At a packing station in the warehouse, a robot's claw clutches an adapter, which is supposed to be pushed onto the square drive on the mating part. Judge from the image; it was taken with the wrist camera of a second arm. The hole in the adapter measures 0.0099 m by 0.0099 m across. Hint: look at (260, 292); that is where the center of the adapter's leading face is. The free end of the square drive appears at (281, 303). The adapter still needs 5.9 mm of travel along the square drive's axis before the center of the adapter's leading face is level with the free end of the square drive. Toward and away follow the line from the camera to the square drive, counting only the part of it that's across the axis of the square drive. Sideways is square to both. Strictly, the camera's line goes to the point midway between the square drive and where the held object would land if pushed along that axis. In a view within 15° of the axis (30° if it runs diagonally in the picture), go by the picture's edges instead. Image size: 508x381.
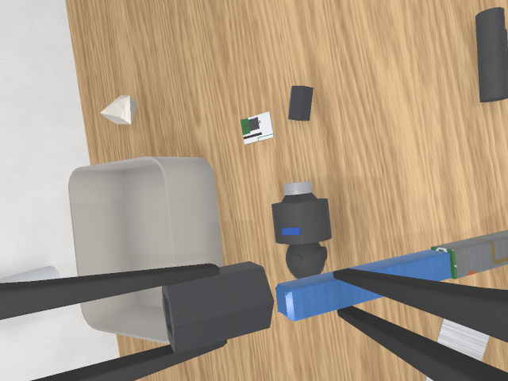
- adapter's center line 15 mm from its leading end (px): (211, 304)
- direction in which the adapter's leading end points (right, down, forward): [0.92, -0.11, 0.37]
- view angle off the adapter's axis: 70°
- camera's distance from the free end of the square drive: 11.4 cm
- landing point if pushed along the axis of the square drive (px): (277, 288)
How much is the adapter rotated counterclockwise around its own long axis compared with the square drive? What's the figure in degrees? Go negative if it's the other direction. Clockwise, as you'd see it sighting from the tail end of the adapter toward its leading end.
0
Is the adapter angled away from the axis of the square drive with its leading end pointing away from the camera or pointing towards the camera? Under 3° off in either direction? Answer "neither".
neither
